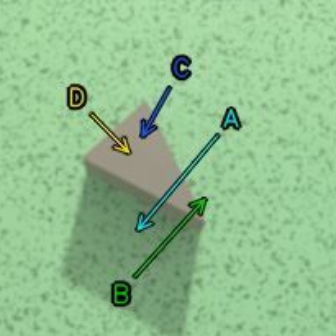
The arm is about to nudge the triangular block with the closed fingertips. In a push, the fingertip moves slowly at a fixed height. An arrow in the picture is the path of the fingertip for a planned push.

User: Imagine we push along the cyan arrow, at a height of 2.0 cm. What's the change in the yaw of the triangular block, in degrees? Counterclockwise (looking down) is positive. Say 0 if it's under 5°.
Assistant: -52
